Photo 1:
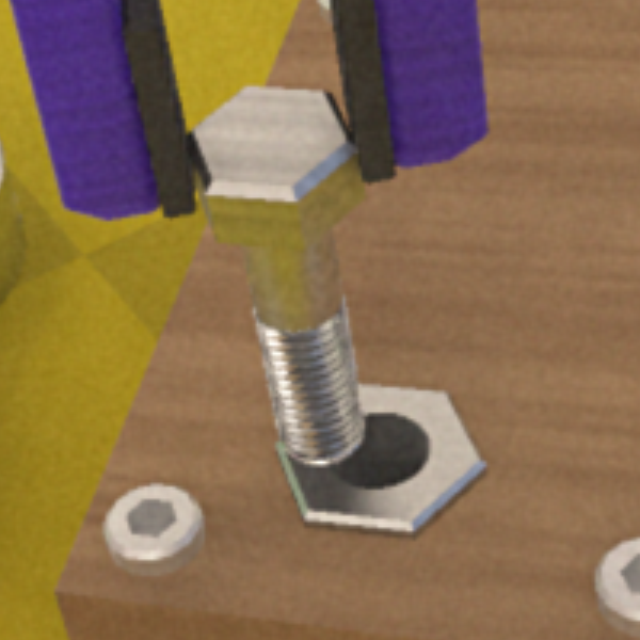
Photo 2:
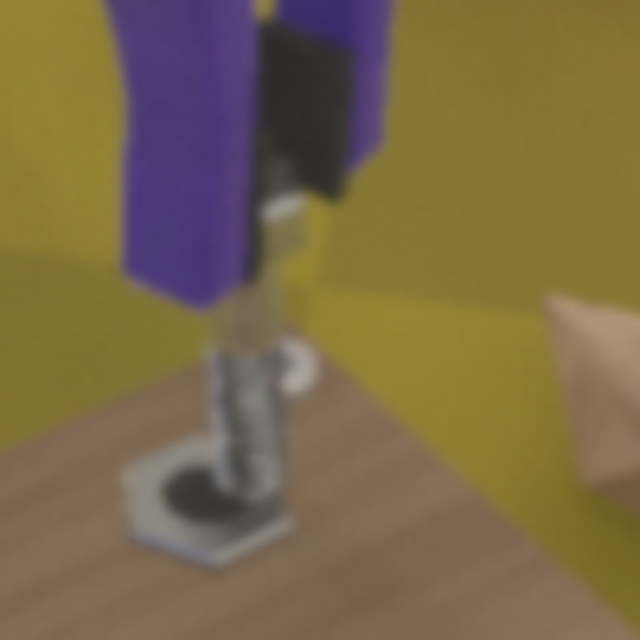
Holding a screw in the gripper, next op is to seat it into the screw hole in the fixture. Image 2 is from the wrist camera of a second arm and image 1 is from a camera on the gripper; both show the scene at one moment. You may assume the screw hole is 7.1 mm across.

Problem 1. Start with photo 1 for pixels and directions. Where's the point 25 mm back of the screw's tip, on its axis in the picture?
(275, 172)

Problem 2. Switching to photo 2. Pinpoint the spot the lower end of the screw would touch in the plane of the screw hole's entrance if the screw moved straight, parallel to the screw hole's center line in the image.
(251, 479)

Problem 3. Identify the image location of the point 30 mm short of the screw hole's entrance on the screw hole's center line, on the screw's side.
(219, 192)

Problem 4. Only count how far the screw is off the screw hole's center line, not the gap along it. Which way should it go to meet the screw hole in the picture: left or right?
Left

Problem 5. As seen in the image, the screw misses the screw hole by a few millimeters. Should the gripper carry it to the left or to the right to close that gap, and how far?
To the left, 3.6 mm

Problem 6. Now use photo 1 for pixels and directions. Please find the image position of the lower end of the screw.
(322, 433)

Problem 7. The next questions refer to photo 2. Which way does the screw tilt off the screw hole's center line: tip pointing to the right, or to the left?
right

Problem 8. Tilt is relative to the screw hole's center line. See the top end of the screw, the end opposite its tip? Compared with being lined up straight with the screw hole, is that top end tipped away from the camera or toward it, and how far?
Away from the camera, 3 degrees.

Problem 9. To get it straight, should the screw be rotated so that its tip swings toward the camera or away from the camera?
Away from the camera

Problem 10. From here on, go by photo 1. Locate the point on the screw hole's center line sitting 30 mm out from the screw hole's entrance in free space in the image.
(324, 96)

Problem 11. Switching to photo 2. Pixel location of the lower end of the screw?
(252, 475)

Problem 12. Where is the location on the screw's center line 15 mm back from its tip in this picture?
(244, 322)

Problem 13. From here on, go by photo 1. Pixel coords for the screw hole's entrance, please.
(378, 450)

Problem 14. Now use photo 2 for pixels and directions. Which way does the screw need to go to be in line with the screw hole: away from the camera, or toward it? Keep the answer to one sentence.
It needs to go toward the camera.

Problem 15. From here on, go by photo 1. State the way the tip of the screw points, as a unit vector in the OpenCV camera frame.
[0.17, 0.72, 0.68]

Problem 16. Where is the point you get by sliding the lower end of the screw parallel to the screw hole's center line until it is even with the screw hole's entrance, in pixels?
(322, 437)

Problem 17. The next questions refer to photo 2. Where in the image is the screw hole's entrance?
(205, 493)
